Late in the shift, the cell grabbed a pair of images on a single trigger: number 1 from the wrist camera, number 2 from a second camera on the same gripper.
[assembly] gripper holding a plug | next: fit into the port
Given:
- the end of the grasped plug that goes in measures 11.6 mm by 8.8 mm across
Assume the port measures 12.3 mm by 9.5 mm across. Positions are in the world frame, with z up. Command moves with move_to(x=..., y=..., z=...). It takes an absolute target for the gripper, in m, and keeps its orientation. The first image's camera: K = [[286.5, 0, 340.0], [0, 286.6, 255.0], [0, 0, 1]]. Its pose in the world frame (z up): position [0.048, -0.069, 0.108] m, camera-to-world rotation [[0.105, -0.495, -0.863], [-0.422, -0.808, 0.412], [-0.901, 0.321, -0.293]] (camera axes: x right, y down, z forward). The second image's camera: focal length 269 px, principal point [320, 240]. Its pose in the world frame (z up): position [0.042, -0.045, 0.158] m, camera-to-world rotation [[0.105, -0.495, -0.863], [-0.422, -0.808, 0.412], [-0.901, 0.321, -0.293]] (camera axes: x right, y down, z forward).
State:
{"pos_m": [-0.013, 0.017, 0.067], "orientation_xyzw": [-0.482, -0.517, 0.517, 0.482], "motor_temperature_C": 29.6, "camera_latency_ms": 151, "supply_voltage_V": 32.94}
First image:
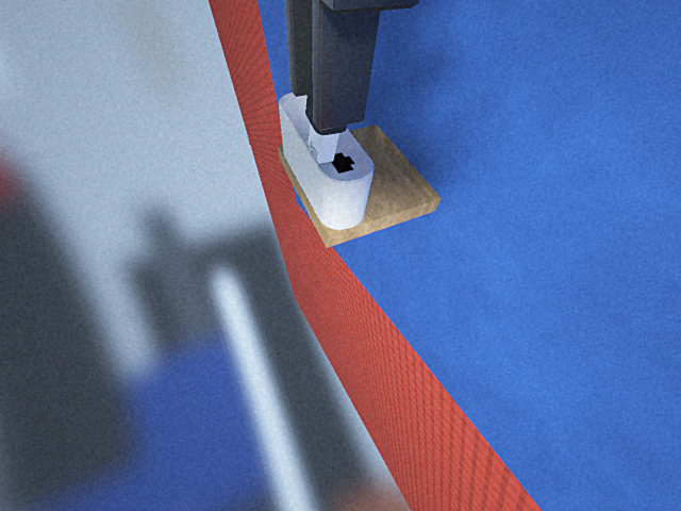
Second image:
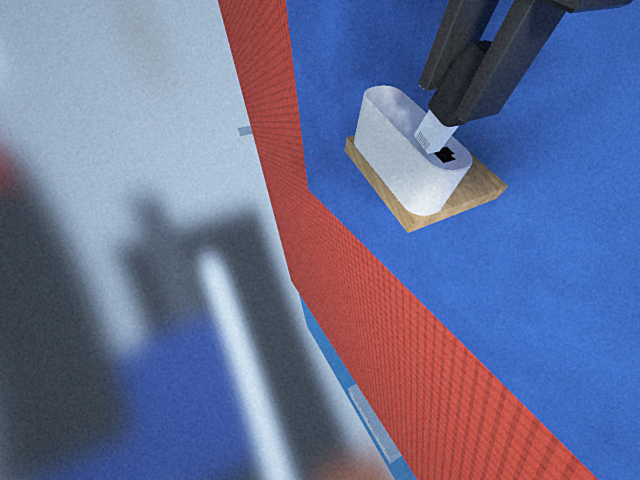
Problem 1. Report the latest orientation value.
[-0.482, -0.517, 0.517, 0.482]
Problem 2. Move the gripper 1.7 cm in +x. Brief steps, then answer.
Now at [-0.013, 0.017, 0.067]
Move by [0.017, 0.000, 0.000]
x: -0.013 + 0.017 = 0.004
y: 0.017 + 0.000 = 0.017
z: 0.067 + 0.000 = 0.067
=> move_to(x=0.004, y=0.017, z=0.067)
